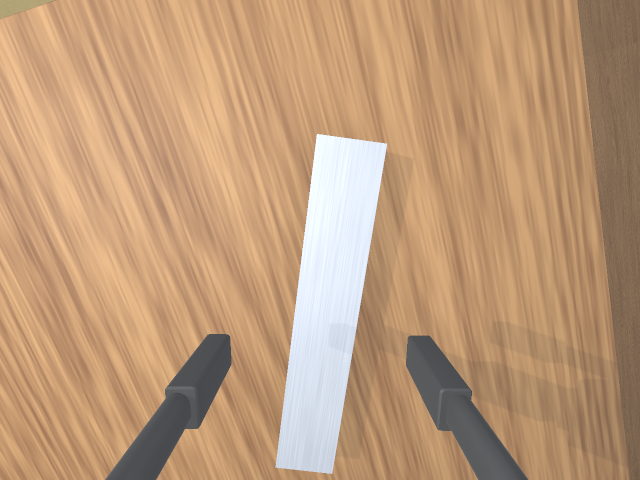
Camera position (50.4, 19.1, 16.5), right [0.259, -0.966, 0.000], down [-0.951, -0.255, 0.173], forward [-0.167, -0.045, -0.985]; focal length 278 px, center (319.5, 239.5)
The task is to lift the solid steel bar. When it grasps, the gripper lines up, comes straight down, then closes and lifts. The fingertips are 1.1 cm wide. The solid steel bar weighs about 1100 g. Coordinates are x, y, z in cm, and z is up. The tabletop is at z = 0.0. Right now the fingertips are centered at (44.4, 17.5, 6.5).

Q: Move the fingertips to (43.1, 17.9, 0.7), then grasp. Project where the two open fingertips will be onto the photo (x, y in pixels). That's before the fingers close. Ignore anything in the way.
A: (250, 313) and (363, 314)

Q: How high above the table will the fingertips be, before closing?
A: 0.7 cm

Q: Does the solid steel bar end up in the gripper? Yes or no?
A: Yes

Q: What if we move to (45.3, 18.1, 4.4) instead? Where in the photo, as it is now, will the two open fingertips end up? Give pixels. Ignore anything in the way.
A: (237, 304) and (385, 305)
